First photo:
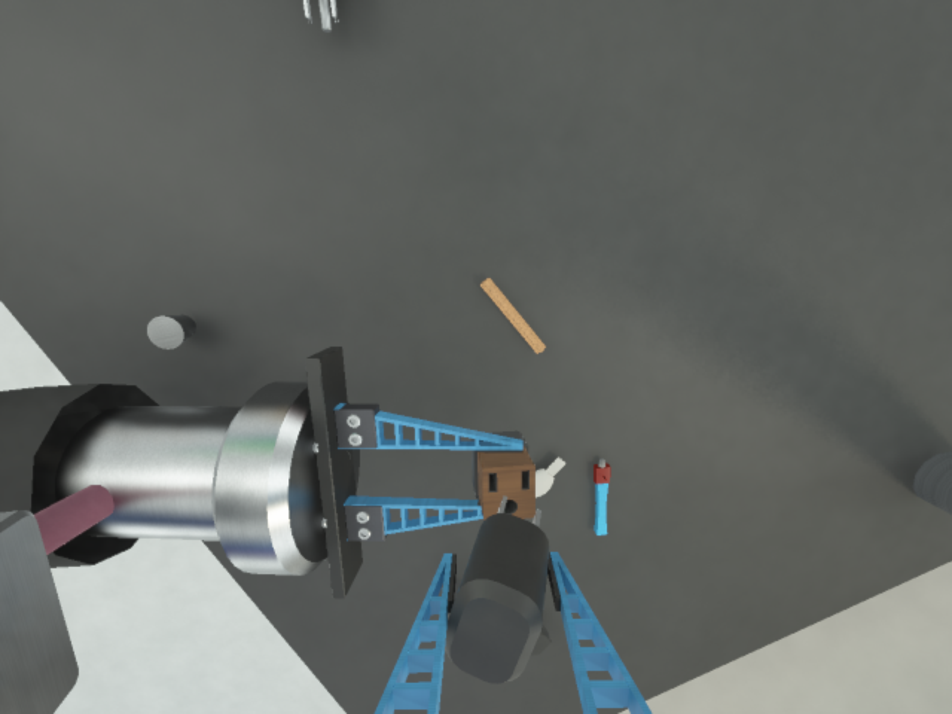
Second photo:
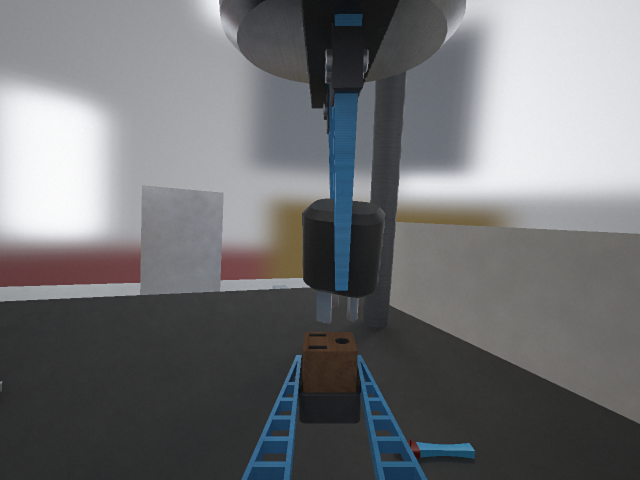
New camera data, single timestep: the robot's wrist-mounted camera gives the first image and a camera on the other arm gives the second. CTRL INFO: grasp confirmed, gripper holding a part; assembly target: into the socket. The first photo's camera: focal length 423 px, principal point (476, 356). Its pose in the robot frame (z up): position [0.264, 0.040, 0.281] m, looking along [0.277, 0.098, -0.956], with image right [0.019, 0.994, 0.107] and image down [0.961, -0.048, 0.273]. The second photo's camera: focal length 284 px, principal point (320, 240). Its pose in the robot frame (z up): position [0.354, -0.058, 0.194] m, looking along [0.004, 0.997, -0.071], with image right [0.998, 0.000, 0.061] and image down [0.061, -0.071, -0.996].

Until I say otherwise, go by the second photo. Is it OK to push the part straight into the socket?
No. Swing the part's back end 19° away from the viewer, pivoting on its leading end. Roll it 18° anticlockwise, as seen from its back end. Shift the part 4.3 mm to the left. Then slide it straight in.
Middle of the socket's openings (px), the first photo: (509, 493)
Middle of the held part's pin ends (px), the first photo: (515, 520)
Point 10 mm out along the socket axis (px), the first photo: (514, 508)
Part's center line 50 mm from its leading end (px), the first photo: (489, 639)
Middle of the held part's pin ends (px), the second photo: (338, 315)
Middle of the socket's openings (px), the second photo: (329, 340)
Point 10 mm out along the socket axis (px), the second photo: (329, 319)
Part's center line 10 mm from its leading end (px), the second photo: (339, 296)
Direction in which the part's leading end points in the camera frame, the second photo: [-0.01, 0.92, 0.39]
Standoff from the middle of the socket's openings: 11.4 mm
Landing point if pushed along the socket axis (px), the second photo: (338, 340)
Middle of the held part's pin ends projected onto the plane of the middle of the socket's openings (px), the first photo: (509, 503)

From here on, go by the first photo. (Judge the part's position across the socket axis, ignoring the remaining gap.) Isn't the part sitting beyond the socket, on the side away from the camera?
Yes

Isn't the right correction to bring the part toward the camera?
Yes
